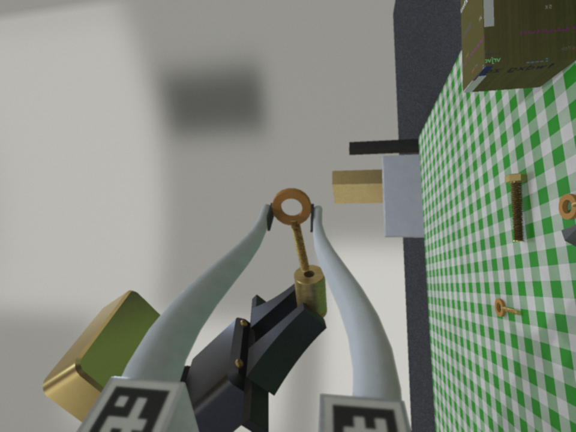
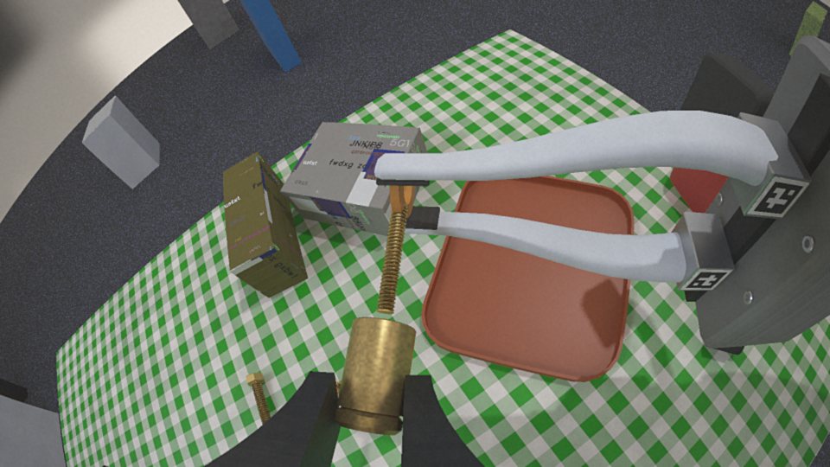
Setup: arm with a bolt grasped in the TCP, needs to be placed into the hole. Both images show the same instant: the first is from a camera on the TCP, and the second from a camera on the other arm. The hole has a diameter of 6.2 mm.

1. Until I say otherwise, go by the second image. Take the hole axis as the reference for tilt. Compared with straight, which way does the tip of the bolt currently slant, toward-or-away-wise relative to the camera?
Away from the camera

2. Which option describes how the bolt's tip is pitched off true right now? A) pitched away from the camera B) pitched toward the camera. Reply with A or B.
A

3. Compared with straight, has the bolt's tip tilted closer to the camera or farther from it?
Farther from the camera.

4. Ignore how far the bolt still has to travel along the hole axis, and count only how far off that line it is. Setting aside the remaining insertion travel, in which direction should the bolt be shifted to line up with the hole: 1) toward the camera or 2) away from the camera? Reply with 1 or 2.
2

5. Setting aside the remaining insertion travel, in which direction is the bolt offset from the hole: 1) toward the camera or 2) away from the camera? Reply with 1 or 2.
1

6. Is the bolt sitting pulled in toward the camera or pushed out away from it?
Pulled in toward the camera, 1.8 mm.

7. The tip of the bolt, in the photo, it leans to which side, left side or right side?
right

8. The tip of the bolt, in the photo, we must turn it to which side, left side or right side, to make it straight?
left

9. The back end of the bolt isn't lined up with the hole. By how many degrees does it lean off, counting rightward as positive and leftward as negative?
-2°
